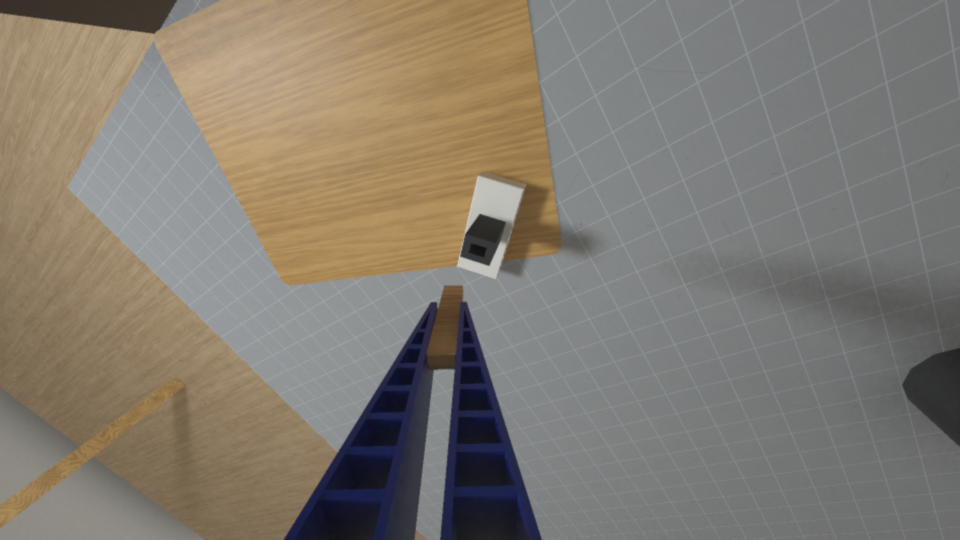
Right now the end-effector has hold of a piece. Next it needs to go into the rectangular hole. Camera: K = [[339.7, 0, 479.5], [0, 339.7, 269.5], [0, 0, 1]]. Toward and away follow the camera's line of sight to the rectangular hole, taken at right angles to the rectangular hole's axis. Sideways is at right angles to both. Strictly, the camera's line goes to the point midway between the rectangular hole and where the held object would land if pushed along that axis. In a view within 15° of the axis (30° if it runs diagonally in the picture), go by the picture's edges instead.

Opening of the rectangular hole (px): [477, 250]
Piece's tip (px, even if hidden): [453, 290]
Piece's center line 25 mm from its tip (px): [450, 308]
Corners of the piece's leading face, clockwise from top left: [445, 286], [462, 285], [462, 295], [445, 295]
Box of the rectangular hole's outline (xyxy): [468, 242, 486, 257]
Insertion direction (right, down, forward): [0.22, -0.46, 0.86]
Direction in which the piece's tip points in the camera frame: [-0.01, -0.29, 0.96]
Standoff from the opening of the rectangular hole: 59 mm
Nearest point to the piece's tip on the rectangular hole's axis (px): [453, 292]
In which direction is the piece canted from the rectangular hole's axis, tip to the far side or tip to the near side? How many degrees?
Far side, 16 deg
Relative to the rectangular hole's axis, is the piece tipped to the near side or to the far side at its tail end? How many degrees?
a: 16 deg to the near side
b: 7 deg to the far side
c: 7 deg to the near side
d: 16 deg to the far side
a
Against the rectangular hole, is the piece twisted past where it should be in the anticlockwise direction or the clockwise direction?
anticlockwise
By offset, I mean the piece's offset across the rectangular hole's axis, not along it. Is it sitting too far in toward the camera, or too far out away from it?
Too far in toward the camera
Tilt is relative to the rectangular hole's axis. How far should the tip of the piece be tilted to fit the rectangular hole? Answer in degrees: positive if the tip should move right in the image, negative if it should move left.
+7°
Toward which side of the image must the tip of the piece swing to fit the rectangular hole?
Right
